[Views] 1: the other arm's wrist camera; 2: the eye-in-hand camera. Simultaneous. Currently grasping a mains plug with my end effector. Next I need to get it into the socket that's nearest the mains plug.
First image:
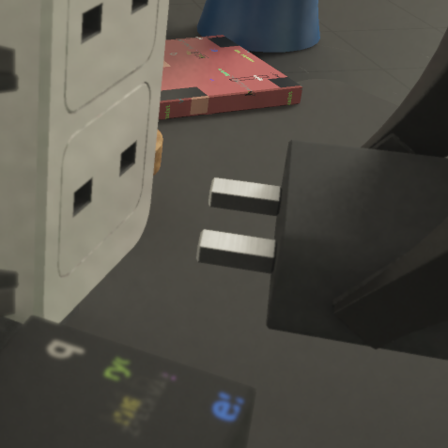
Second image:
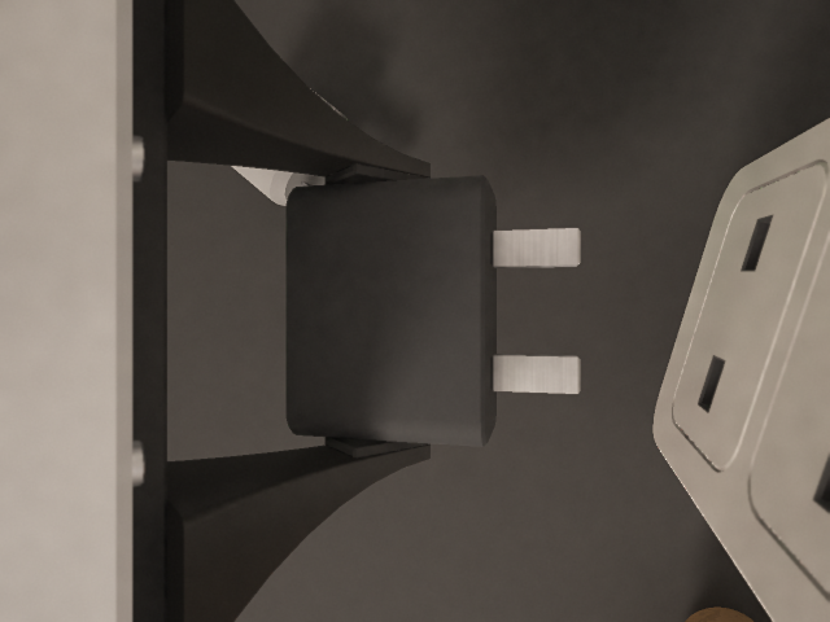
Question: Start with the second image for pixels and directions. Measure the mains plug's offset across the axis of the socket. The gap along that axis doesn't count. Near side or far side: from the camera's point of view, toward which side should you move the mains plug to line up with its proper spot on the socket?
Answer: Near side
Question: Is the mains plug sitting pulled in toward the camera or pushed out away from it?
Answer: Pushed out away from the camera, 6 mm.
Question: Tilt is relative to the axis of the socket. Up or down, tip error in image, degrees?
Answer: Up 15°
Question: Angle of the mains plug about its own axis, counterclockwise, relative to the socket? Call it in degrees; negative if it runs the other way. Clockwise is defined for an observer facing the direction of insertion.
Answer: 3
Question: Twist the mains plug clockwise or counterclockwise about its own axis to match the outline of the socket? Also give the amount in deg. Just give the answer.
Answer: 3° clockwise
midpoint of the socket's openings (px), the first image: (106, 177)
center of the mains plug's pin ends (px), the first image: (204, 217)
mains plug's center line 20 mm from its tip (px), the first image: (301, 231)
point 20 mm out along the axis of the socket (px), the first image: (192, 201)
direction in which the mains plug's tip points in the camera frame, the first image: [-0.95, -0.14, 0.28]
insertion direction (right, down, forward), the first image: [-0.84, -0.25, 0.49]
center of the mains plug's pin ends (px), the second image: (580, 310)
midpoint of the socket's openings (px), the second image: (733, 314)
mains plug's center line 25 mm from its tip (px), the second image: (438, 310)
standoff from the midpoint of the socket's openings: 21 mm
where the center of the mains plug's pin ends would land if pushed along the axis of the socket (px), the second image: (709, 344)
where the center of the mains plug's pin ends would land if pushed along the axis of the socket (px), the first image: (115, 192)
